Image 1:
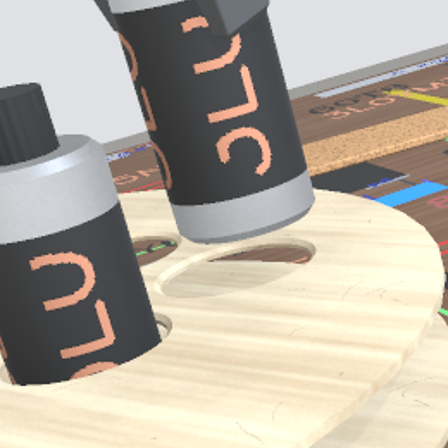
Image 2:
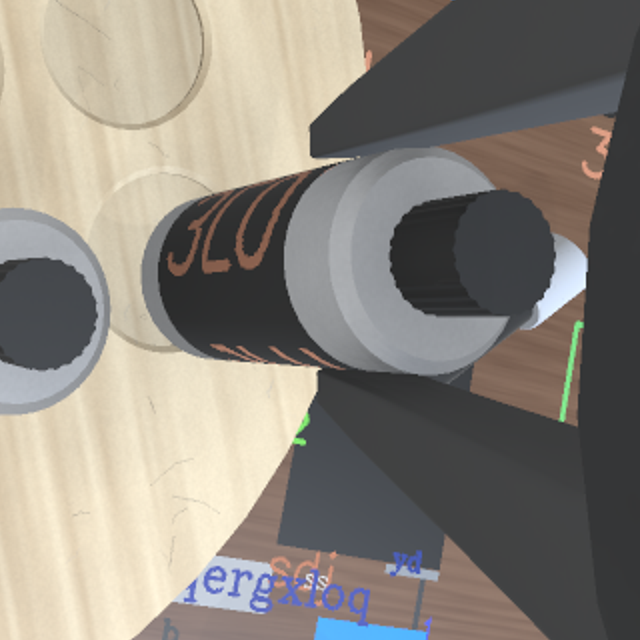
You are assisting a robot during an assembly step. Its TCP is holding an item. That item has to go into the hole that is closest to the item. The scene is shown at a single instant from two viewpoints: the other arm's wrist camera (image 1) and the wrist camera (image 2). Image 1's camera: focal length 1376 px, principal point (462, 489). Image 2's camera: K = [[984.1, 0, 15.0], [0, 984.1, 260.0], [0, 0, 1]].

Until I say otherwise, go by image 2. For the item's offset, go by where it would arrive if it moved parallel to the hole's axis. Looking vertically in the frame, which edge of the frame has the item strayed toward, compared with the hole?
The bottom edge
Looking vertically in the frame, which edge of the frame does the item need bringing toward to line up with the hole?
The top edge
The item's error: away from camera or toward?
Away from the camera.
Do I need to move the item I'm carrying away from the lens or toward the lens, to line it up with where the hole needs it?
I need to move it toward the lens.
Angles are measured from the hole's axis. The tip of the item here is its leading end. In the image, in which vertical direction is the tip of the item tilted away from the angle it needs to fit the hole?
Down
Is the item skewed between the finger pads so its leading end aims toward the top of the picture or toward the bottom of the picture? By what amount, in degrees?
down, 4°
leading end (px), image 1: (249, 223)
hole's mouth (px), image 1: (235, 266)
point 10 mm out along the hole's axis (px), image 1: (224, 225)
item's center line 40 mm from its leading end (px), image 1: (199, 45)
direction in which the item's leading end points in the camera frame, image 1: [0.21, 0.88, 0.43]
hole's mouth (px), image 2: (168, 259)
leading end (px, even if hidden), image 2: (210, 278)
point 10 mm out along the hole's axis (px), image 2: (191, 258)
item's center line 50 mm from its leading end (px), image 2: (373, 263)
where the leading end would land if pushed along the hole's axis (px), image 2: (188, 278)
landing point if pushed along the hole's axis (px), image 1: (259, 262)
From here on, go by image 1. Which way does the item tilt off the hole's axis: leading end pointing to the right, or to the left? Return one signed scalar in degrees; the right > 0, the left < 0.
1
